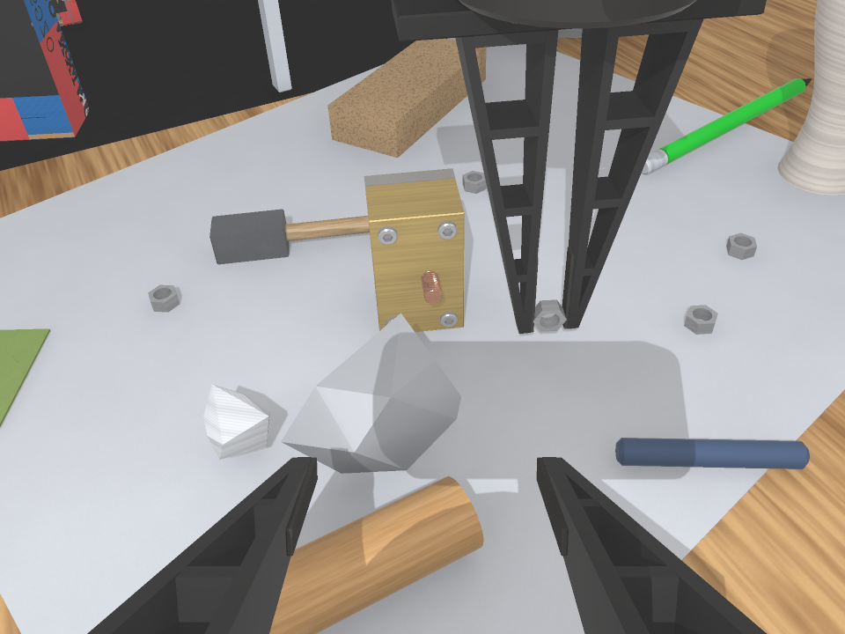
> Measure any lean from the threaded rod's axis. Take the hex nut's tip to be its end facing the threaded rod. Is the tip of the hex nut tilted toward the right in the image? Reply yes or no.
yes
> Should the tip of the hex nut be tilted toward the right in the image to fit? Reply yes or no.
no
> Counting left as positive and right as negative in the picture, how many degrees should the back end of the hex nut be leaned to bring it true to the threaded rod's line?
-4.2°
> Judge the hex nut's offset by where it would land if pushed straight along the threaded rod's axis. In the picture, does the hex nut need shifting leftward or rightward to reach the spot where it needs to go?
It needs shifting leftward.
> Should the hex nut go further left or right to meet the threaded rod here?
left
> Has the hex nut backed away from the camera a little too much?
Yes
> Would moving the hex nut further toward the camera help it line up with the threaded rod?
Yes
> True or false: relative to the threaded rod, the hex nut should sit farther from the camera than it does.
False
